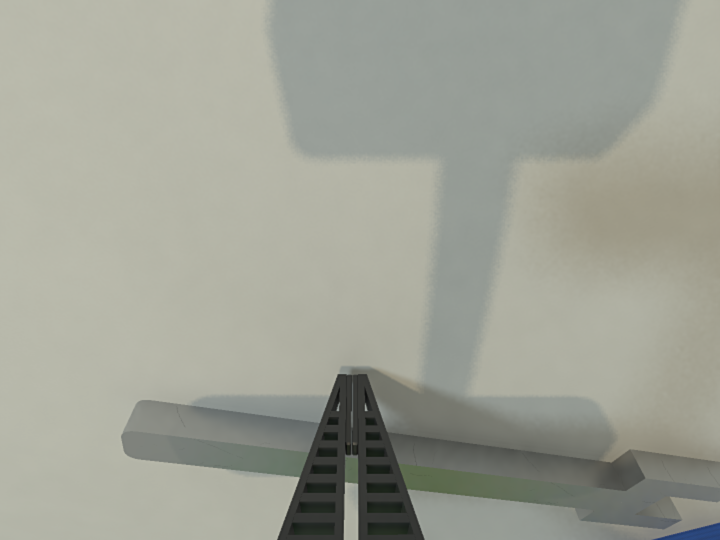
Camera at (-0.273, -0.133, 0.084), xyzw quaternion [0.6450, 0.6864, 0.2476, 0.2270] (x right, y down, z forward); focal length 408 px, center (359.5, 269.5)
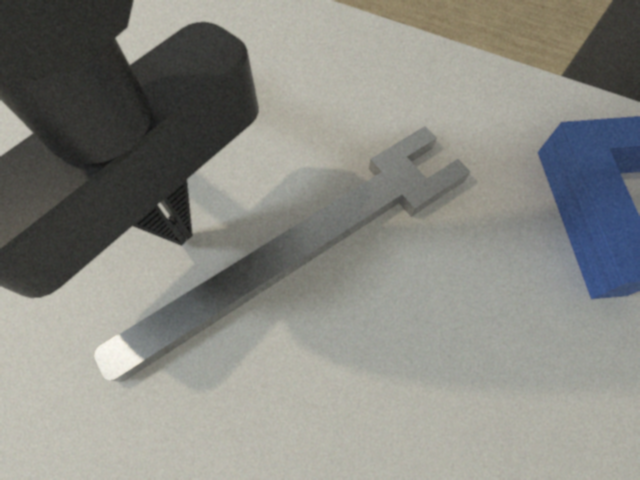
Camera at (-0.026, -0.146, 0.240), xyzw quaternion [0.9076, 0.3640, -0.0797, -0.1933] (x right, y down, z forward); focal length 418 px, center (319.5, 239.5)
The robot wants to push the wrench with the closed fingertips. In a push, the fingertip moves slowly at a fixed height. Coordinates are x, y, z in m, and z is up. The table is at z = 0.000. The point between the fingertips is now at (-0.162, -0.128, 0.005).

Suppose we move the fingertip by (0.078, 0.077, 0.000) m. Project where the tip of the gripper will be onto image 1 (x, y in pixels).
(512, 489)

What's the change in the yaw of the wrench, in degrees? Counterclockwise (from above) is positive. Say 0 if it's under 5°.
0
